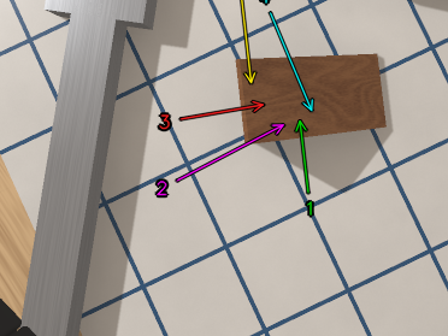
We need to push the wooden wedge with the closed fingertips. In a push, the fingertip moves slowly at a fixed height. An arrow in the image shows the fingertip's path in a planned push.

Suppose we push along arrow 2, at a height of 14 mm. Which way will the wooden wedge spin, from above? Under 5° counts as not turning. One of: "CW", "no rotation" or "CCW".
CCW
